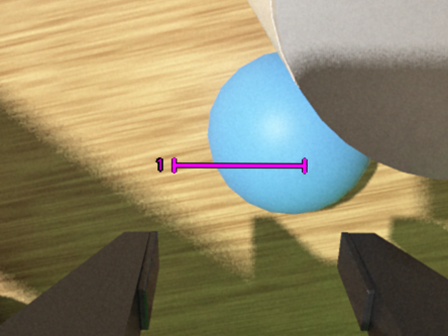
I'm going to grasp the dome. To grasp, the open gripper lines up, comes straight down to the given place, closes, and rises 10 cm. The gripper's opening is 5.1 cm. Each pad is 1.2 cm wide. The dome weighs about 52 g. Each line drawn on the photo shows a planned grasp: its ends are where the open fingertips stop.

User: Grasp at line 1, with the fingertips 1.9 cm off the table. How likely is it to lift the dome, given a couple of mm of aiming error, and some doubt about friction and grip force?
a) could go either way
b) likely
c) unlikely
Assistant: c
